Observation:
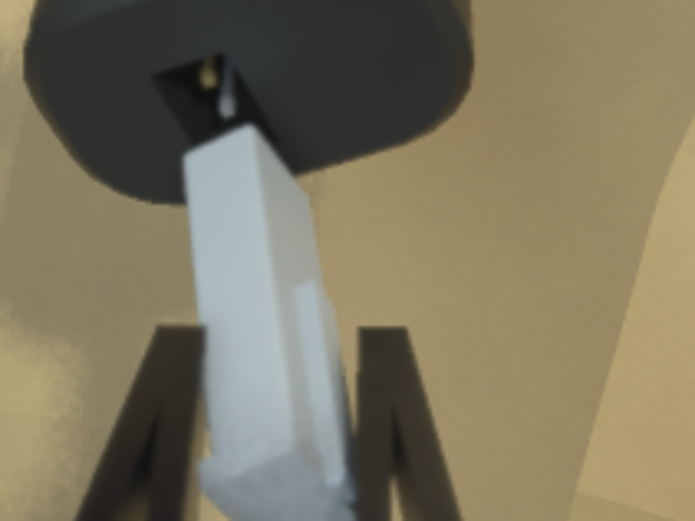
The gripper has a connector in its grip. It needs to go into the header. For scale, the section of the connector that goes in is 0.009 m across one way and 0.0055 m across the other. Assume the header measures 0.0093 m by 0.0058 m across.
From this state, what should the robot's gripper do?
Swing the connector's back end 8 degrees to the left, pivoting on its leading end. Turn it 4 degrees clockwise, as seen from its back end. Shift the connector 3 mm to the left and 4 mm toward the viewer. Then guide it straight in.
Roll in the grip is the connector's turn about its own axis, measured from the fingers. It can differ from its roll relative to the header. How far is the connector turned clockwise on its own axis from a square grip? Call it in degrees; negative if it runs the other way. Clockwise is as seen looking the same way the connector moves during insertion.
-27
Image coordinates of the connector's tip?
(247, 177)
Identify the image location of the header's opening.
(216, 111)
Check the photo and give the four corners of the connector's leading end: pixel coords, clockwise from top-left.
(180, 154), (250, 121), (311, 200), (243, 231)
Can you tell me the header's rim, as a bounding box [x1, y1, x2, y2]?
[147, 50, 282, 168]
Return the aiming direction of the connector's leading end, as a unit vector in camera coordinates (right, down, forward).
[-0.17, -0.62, 0.77]
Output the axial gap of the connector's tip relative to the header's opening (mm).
2
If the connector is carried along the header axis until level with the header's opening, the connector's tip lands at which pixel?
(248, 159)
